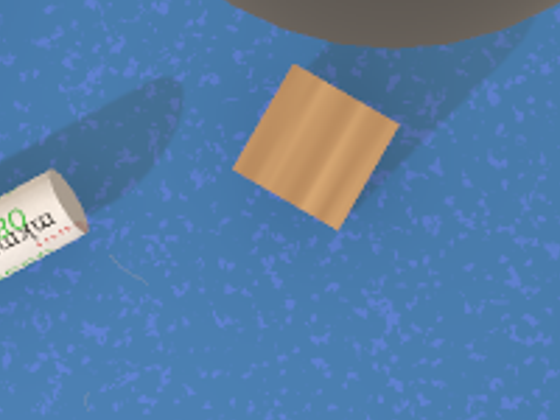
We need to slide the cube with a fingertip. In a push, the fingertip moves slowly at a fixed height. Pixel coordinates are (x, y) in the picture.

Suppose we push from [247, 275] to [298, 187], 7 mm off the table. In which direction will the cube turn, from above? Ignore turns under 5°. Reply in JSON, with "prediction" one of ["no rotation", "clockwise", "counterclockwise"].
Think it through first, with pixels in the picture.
In the picture, it goes mostly up.
The center of mass is at [318, 148].
The push's line passes through the center of mass.
Pushing up, through the center of mass, slides it with almost no turn.
Answer: {"prediction": "no rotation"}
